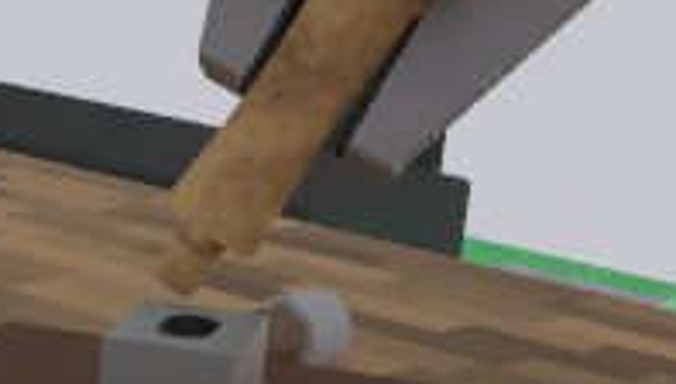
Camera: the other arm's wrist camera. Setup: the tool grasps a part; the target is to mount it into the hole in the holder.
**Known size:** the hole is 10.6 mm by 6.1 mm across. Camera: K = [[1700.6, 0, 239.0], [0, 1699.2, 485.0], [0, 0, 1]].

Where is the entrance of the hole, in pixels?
[188, 325]

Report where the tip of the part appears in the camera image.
[171, 283]

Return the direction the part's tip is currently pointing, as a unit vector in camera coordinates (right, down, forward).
[-0.57, 0.79, 0.23]

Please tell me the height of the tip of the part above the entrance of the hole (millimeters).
3.6 mm

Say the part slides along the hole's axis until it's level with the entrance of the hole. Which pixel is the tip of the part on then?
[169, 310]

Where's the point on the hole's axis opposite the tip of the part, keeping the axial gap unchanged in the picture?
[191, 297]

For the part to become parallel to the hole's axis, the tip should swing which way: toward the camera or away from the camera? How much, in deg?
away, 3°

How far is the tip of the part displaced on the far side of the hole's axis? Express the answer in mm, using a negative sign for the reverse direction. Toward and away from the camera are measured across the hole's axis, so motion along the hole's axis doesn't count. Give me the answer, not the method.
6.6

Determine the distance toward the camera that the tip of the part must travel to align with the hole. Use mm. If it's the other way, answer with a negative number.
6.6

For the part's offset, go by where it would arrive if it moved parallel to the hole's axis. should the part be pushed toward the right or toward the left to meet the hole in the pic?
toward the right

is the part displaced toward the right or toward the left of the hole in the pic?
toward the left

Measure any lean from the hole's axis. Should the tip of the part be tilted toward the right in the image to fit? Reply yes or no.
yes

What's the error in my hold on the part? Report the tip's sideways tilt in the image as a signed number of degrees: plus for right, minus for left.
-30°
